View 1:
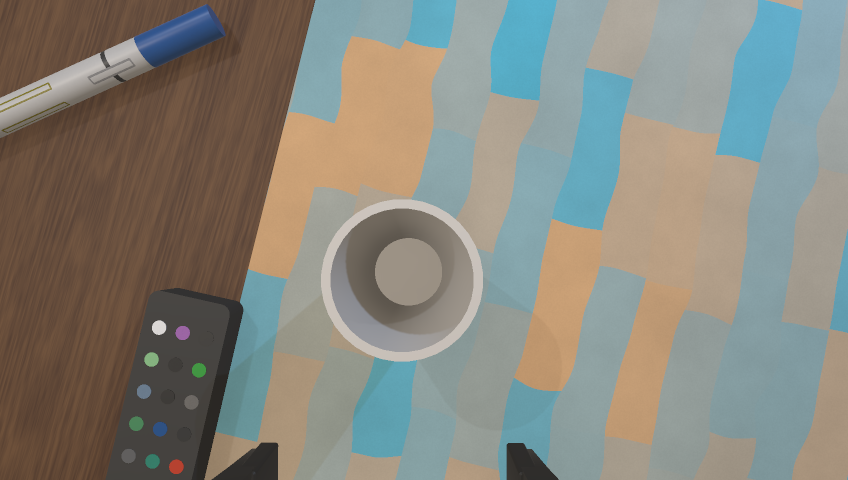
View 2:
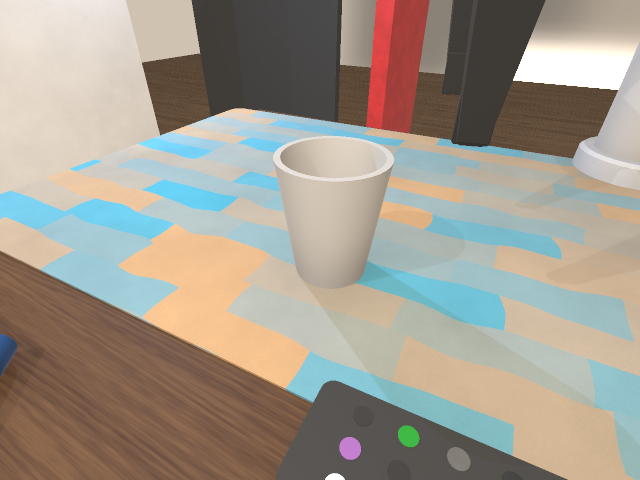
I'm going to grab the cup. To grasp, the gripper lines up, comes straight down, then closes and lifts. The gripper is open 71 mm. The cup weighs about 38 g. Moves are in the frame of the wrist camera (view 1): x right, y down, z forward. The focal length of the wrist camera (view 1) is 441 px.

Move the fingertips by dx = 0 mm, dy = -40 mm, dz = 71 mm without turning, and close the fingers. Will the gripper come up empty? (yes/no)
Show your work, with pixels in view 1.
Open fingertips: [328, 301] and [477, 302]
Their height above the table: 25 mm
Way in: clear.
The fingers overlap it by 46 mm from their tips.
Width at the pads: 55 mm
Once gripped, the pads press on it about 5° from head-on.
Weight: about 38 g
Center of mass: [406, 274], 14 mm horizontally from the middle of where it's gripped
The pads can hold that.
Answer: no

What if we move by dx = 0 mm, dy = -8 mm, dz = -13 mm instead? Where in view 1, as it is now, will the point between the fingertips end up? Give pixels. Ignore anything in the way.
[389, 457]

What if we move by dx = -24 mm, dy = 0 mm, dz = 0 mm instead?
[316, 461]

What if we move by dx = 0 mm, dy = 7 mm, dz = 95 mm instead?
[405, 384]

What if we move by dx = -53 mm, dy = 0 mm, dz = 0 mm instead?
[222, 461]

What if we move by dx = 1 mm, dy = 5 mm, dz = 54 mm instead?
[403, 411]

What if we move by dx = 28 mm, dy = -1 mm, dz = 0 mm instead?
[482, 458]
